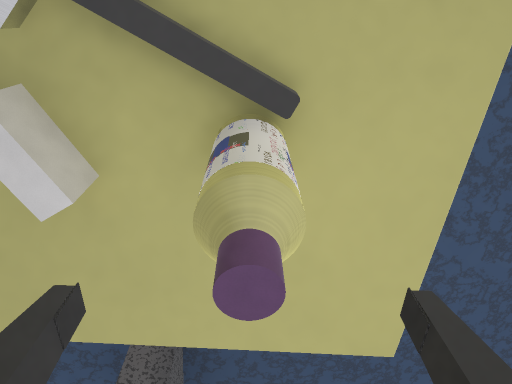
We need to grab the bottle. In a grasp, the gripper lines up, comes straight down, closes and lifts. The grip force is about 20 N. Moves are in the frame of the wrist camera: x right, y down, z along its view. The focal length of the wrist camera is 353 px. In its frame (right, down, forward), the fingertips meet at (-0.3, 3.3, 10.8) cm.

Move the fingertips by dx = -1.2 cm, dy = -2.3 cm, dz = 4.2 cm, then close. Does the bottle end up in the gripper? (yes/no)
no

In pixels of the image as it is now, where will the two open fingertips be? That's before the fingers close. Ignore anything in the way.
(103, 212) and (335, 217)

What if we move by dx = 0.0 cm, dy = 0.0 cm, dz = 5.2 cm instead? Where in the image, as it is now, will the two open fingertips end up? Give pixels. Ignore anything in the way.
(139, 262) and (356, 266)

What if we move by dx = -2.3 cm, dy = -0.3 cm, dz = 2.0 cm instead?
(47, 272) and (319, 276)

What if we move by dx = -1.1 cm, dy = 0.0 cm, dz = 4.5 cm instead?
(108, 266) and (335, 270)

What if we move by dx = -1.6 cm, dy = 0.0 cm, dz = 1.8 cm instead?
(64, 281) and (339, 286)
